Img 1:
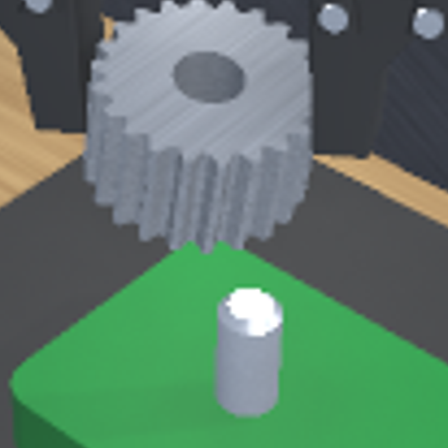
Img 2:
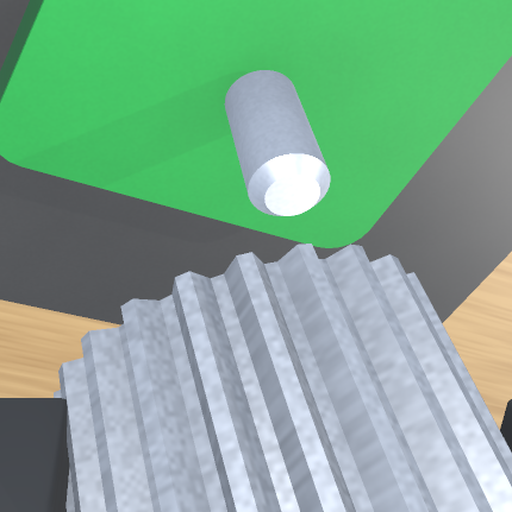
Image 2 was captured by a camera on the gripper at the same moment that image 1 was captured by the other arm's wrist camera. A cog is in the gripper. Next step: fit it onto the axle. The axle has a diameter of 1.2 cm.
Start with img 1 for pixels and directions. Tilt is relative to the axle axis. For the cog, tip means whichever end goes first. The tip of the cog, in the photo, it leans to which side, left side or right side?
left

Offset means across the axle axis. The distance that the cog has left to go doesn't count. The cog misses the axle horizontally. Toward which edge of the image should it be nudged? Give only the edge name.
right

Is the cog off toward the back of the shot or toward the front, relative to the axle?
Toward the back

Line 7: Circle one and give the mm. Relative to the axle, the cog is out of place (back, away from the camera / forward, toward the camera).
Back, away from the camera, 6.0 mm

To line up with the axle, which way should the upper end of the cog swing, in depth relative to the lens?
Away from the lens

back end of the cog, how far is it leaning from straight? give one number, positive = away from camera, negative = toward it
-10°
